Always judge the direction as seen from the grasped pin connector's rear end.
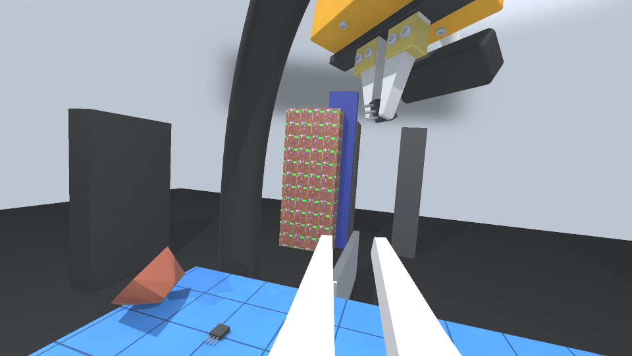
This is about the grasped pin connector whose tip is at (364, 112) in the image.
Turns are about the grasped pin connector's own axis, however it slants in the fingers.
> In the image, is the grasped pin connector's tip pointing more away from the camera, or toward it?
Toward
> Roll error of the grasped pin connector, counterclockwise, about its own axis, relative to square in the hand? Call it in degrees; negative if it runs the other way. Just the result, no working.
-14
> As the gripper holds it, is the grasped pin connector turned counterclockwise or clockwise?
Clockwise
